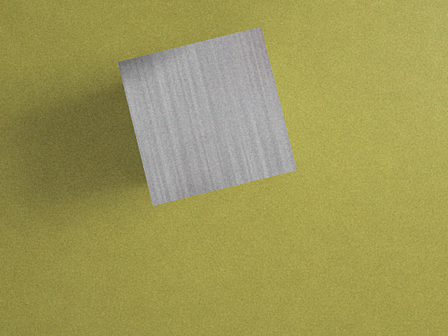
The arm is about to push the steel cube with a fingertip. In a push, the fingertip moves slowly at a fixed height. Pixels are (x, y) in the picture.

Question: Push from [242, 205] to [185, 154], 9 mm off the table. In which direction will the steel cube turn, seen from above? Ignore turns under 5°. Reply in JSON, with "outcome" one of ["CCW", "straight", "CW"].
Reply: {"outcome": "CW"}
